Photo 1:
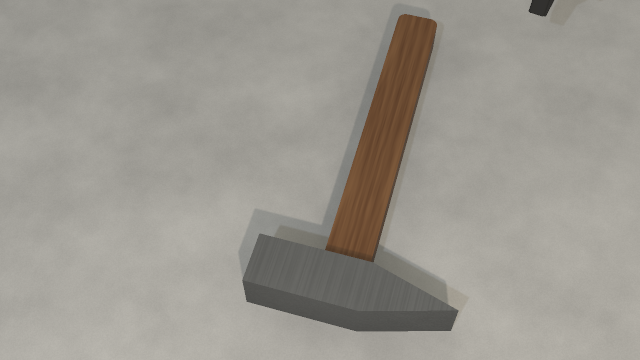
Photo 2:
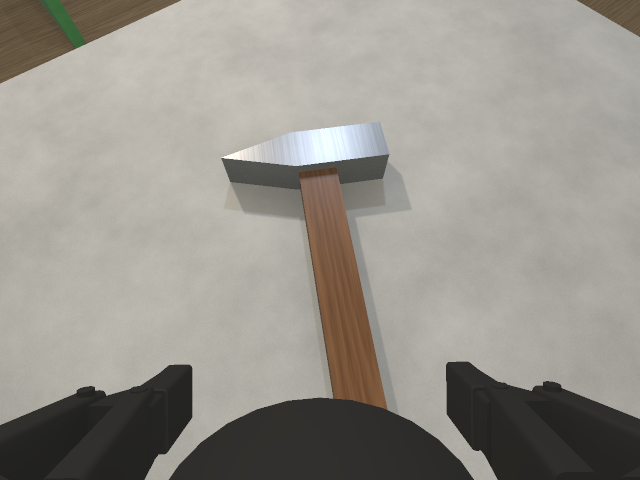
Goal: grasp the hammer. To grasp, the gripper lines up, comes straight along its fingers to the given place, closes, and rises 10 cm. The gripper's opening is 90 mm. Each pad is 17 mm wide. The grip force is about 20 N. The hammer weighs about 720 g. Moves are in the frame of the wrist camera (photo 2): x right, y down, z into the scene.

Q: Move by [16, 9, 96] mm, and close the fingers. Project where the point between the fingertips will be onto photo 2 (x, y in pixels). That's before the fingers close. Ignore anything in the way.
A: [346, 342]

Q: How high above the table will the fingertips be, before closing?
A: 11 mm

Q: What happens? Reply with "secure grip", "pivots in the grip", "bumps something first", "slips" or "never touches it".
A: pivots in the grip

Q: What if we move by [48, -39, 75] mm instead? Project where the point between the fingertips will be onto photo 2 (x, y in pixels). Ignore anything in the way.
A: [405, 266]

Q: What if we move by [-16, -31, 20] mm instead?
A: [280, 295]
